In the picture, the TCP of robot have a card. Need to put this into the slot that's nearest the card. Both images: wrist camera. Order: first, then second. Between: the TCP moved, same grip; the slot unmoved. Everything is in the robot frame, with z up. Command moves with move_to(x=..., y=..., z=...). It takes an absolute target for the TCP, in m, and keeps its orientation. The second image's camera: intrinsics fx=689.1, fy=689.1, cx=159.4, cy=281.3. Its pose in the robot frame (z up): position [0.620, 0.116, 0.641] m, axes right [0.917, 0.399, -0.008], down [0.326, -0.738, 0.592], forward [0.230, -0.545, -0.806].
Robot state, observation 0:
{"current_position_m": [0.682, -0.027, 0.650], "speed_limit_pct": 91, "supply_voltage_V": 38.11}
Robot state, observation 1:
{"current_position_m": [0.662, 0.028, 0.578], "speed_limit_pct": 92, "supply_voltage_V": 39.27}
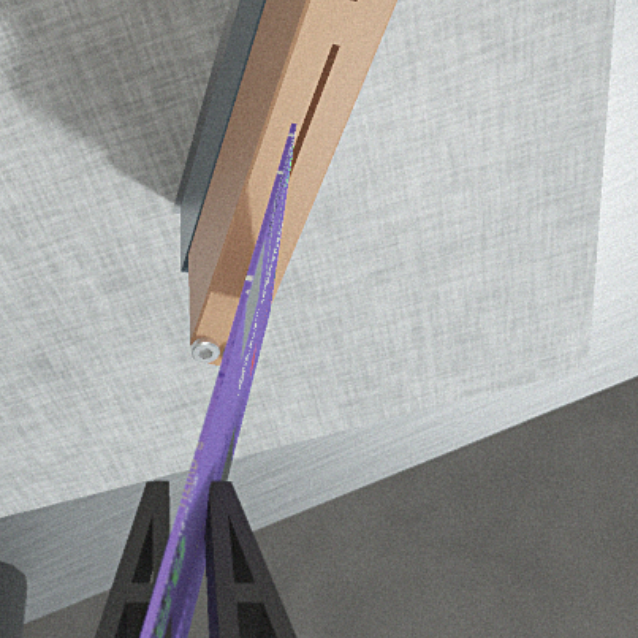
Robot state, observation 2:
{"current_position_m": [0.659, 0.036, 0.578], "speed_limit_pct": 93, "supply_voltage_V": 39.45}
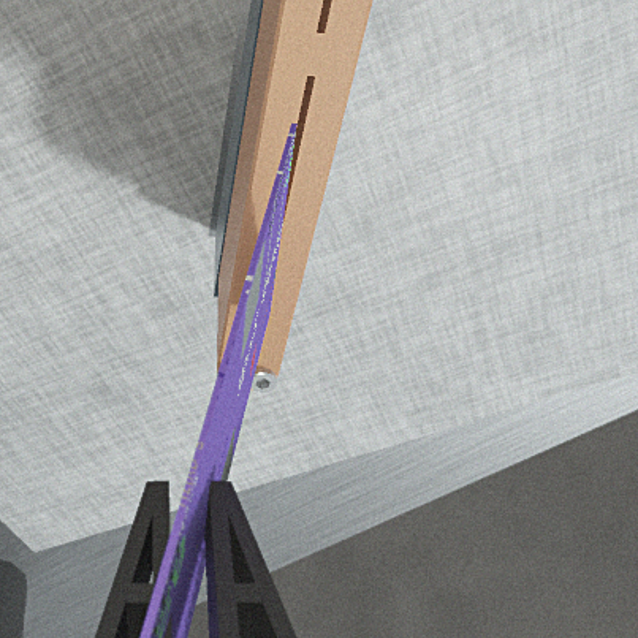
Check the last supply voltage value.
39.45 V
